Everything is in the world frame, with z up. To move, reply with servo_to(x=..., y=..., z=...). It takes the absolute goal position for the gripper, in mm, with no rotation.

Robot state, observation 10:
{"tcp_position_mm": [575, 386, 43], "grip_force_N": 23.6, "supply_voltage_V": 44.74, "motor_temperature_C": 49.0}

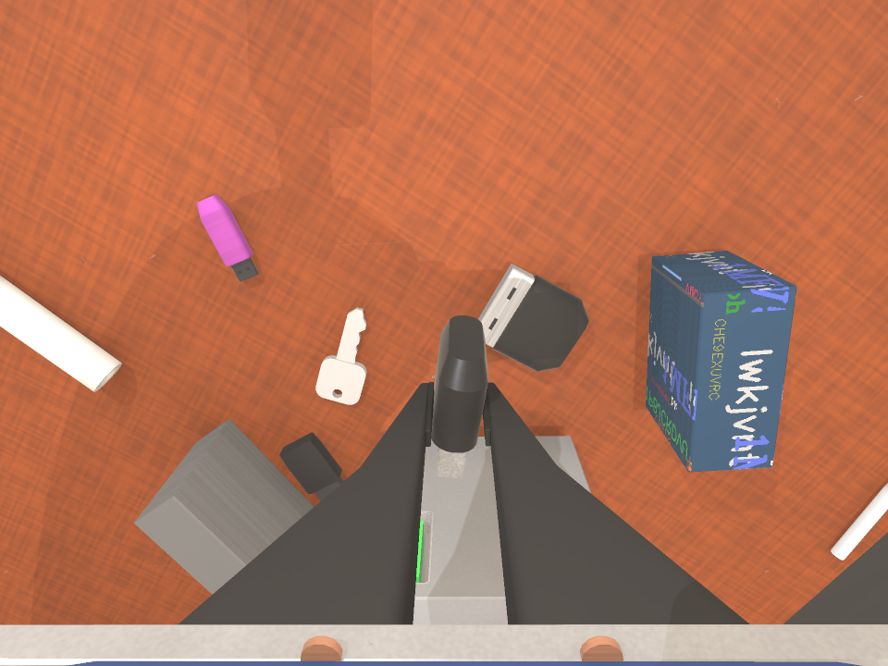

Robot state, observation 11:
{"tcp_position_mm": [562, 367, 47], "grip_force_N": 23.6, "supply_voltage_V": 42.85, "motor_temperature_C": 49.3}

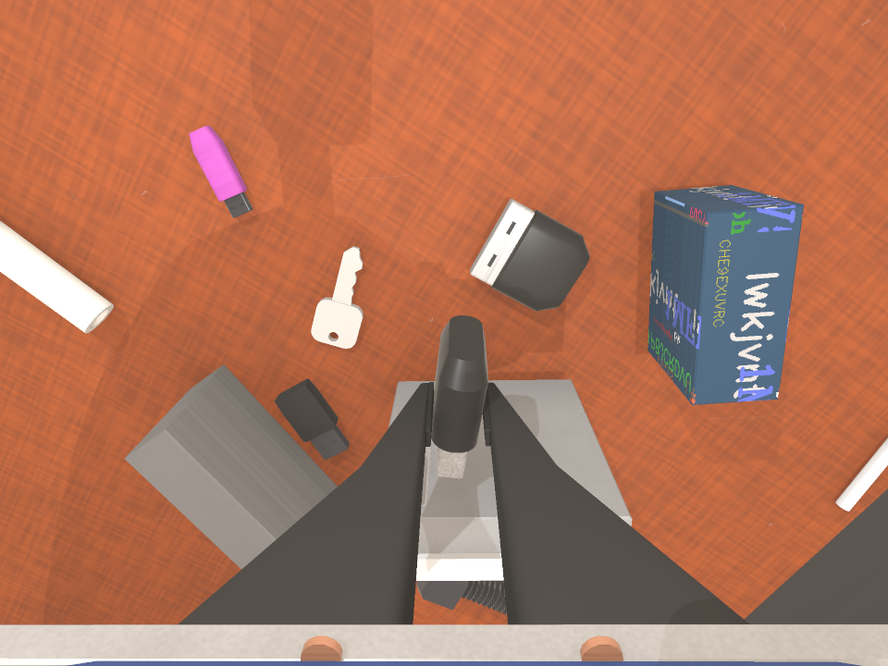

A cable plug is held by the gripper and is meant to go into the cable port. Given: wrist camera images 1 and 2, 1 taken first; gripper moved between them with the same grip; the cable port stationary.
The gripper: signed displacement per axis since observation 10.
[-13, -19, 4]
